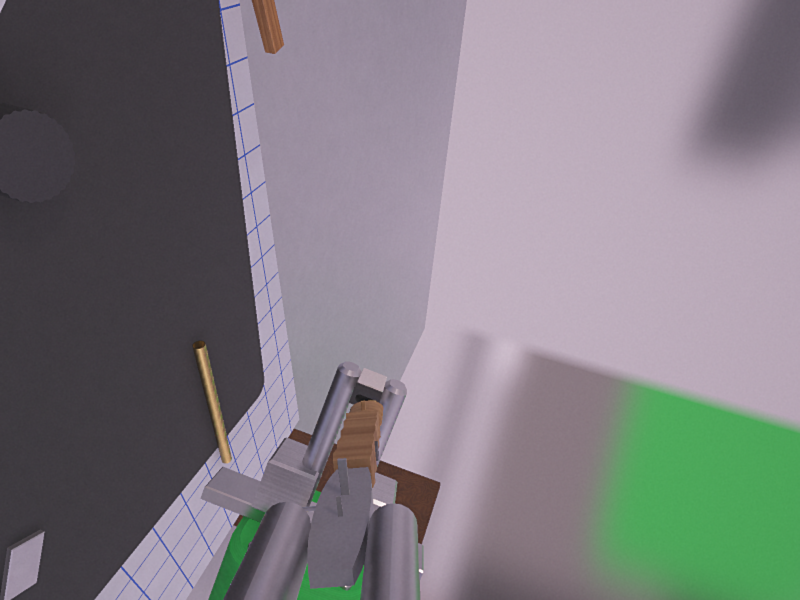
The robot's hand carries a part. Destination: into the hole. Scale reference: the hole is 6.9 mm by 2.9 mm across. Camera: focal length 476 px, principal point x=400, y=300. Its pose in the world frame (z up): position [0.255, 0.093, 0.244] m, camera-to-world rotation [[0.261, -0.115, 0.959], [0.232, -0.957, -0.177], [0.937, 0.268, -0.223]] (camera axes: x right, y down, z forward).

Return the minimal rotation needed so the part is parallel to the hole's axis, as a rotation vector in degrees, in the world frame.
[0, -3, 2]
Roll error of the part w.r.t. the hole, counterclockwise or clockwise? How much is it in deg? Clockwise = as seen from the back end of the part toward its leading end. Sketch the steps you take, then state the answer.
Across its leading end, its midline runs from x=358, y=404 to x=377, y=403
Matched to the hole, that would run from x=359, y=400 to x=376, y=407
So it's rolled about 26° counterclockwise
Answer: counterclockwise, 26°
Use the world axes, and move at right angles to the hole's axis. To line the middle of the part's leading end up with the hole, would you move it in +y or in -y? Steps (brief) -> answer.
Move right ≈ -1.4 mm, along [0.20, -0.11, 0.97]
Move away from the camera ≈ 3.1 mm, along [-0.02, -0.99, -0.10]
y: -1.4 × -0.11 + 3.1 × -0.99 = -2.9 mm
Answer: -y
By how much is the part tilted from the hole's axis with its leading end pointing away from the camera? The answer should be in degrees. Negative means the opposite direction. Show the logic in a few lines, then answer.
If it were straight, the part would be seen about 23° from end-on
It's seen about 21° from end-on
Its back end leans 23 - 21 = 2° toward the camera, so its leading end points away from the camera
Answer: 2
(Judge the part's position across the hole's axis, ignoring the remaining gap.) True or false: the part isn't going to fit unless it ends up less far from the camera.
False
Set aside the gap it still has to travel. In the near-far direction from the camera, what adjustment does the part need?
Move it farther from the camera.
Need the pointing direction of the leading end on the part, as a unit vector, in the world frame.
[0.97, -0.03, -0.25]
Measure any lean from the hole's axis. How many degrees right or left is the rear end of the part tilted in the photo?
3° right.
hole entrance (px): x=364, y=400
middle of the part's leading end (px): x=367, y=403
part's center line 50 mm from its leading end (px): x=350, y=486
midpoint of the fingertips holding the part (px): x=341, y=530
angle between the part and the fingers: 0°
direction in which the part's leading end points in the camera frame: [0.01, -0.14, 0.99]
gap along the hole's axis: 8.9 mm
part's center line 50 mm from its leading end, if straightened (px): x=337, y=490
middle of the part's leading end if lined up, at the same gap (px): x=360, y=410
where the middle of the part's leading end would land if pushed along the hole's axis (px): x=371, y=393
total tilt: 4°
